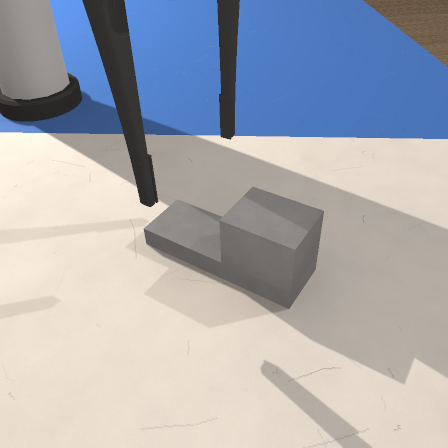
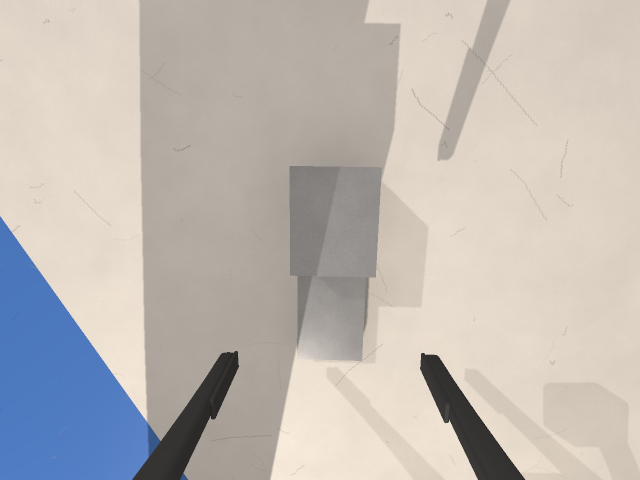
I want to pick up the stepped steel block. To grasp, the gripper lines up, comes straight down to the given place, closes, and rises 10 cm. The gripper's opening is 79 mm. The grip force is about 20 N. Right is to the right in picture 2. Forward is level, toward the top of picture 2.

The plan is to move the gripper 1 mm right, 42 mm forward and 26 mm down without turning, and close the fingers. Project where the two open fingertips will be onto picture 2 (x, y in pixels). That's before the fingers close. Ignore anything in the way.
(250, 251) and (413, 252)

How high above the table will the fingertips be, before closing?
39 mm

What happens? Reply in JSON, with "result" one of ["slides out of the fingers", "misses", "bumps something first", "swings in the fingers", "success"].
{"result": "success"}
